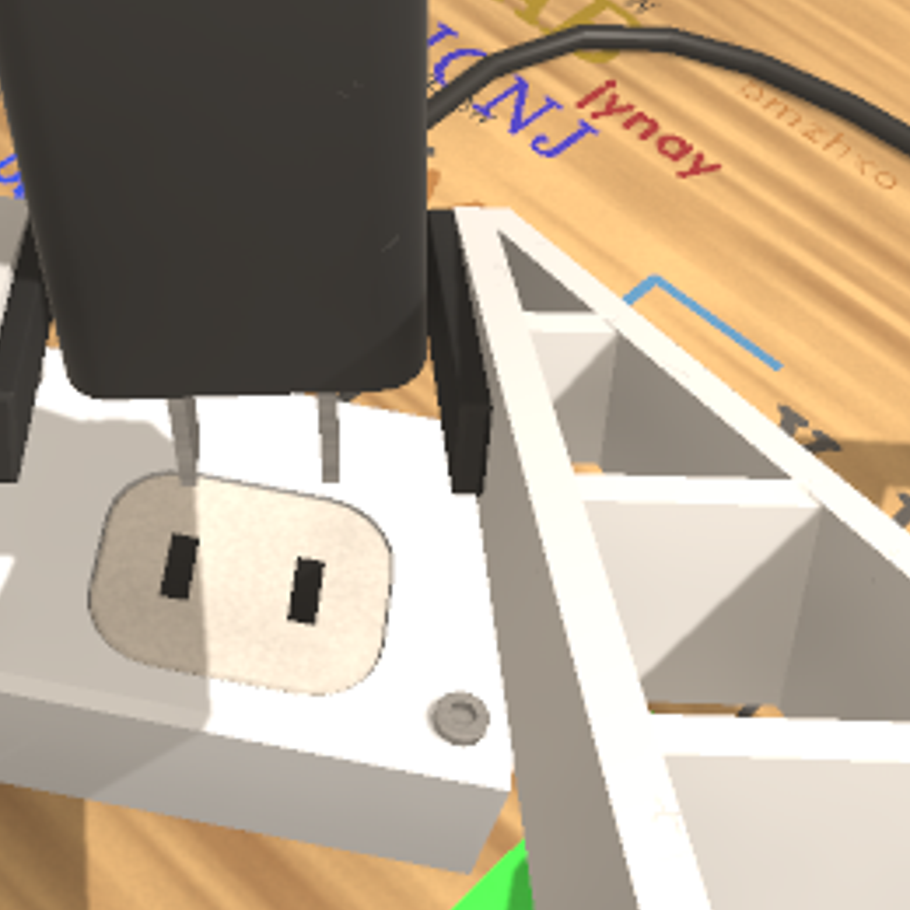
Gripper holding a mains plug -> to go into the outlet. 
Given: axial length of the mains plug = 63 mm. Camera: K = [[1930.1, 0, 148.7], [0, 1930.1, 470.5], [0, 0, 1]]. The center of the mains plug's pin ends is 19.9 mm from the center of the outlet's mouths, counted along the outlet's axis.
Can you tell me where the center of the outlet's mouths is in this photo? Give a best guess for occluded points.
(242, 578)
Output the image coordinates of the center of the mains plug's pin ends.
(260, 458)
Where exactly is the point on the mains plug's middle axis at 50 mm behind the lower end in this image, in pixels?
(212, 26)
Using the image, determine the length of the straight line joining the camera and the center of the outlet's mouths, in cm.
19.1 cm
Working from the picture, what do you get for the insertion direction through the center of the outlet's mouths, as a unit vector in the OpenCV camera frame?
[-0.07, 0.59, 0.81]
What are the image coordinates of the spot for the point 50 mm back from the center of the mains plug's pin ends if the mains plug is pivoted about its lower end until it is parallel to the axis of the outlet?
(344, 32)
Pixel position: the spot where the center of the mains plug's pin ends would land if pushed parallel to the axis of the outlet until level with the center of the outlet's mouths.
(237, 578)
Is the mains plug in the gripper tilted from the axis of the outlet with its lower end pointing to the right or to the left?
Right
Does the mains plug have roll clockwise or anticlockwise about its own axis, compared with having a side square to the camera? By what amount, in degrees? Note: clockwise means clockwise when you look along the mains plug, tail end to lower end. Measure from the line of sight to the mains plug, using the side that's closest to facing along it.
Clockwise, 5.9°
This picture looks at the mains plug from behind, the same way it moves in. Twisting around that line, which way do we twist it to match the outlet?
Clockwise.
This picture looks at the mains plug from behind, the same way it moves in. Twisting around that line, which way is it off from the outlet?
Counterclockwise.
